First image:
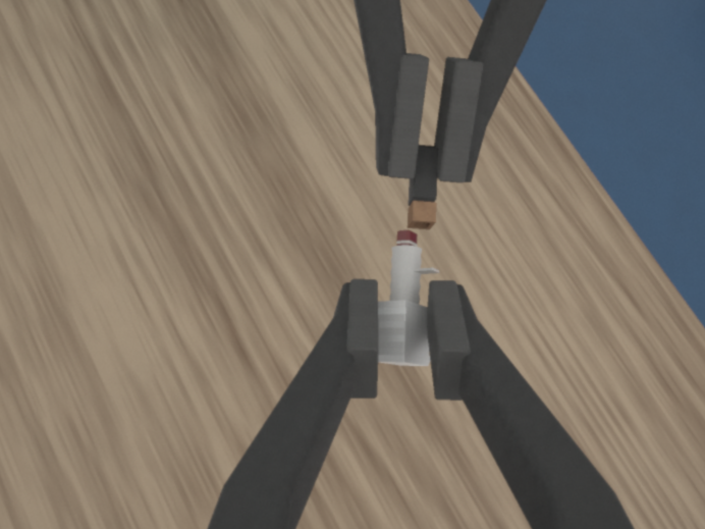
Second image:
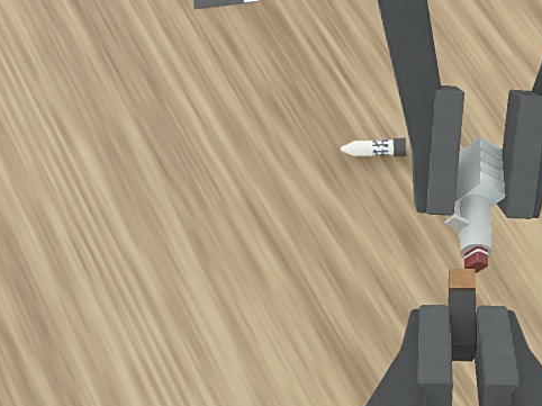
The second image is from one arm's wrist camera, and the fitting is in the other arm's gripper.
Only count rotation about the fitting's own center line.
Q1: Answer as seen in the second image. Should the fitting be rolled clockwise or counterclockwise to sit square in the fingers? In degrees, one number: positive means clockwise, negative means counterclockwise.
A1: -31
